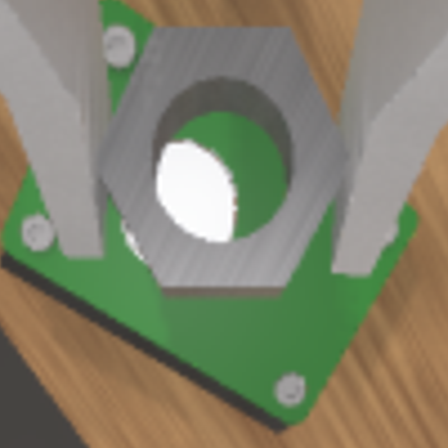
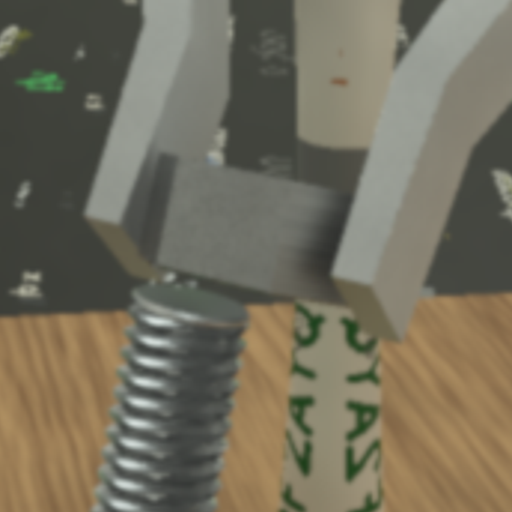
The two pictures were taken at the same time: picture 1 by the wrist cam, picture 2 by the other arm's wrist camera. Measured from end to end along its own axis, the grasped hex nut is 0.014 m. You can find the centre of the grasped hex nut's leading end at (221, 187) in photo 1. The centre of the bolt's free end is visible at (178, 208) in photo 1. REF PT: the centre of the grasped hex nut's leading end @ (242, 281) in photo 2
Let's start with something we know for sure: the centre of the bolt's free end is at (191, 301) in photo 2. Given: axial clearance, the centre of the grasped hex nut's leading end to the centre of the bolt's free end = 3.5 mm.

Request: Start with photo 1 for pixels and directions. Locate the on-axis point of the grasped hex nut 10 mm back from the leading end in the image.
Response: (222, 168)
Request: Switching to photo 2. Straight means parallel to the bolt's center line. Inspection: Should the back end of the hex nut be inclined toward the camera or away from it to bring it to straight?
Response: The back end should be inclined 9° toward the camera.
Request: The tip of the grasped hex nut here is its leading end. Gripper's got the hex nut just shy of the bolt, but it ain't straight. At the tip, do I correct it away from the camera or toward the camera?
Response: Away
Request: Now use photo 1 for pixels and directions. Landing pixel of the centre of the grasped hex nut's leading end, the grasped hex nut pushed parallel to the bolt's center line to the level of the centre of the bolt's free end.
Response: (220, 188)
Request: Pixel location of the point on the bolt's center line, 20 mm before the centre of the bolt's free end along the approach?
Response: (179, 205)
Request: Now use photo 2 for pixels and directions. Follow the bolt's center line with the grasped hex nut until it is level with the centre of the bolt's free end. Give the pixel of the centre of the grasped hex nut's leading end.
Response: (237, 309)
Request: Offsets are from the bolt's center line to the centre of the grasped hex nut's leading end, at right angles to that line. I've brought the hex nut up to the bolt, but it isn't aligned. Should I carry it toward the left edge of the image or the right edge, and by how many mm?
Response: The left edge, 5.9 mm
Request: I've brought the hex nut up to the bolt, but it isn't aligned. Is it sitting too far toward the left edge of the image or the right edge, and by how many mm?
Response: The right edge, 5.9 mm
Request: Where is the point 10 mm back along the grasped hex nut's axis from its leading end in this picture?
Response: (258, 202)
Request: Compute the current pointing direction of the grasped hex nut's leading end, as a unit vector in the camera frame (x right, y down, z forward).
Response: [-0.21, 0.96, -0.19]
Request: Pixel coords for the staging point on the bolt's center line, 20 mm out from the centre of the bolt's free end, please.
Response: (220, 145)
